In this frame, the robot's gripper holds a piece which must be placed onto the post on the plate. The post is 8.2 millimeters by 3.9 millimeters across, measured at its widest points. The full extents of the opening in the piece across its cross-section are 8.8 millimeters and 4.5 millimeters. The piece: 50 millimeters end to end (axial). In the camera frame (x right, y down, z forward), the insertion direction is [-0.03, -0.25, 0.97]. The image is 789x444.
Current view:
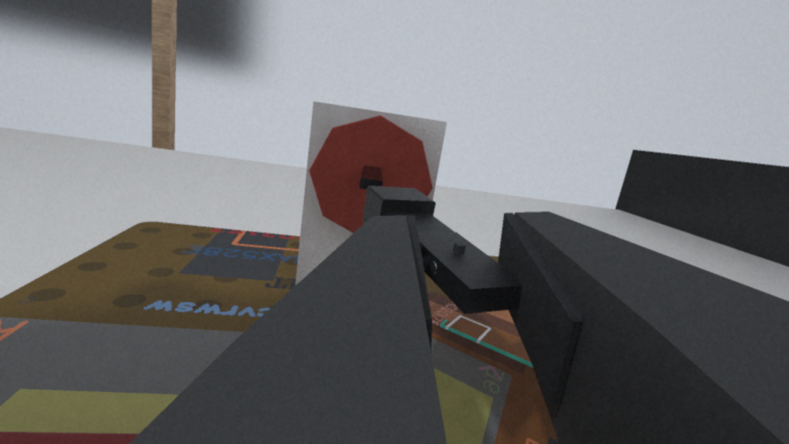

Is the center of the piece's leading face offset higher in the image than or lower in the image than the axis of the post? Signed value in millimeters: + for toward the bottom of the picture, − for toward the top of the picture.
1
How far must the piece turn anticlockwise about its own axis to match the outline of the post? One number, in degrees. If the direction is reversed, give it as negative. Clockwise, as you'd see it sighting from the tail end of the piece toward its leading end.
-1
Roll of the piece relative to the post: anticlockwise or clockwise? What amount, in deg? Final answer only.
Anticlockwise, 1°
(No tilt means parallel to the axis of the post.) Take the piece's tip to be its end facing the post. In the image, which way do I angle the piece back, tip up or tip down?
Tip down
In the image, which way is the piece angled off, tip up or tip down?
Tip up
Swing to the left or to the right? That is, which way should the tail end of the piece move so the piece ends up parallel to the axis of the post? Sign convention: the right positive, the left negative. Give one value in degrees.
-20
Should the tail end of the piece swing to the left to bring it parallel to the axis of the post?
Yes
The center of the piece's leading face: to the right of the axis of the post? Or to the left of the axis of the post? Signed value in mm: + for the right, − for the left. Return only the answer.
5
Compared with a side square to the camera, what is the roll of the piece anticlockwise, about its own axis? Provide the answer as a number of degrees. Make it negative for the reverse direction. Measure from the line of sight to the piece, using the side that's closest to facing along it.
35
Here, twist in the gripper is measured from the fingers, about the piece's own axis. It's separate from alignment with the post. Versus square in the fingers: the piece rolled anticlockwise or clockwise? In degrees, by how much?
Clockwise, 11°
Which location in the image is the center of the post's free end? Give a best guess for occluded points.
(371, 184)
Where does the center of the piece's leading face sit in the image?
(389, 205)
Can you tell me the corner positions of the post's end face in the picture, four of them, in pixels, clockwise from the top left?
(360, 177), (383, 181), (381, 191), (359, 188)
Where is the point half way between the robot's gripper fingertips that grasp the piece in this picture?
(456, 248)
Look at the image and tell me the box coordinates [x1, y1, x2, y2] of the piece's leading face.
[361, 185, 416, 223]
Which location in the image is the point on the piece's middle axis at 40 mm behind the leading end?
(465, 272)
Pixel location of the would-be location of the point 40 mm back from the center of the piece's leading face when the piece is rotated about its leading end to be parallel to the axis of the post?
(397, 250)
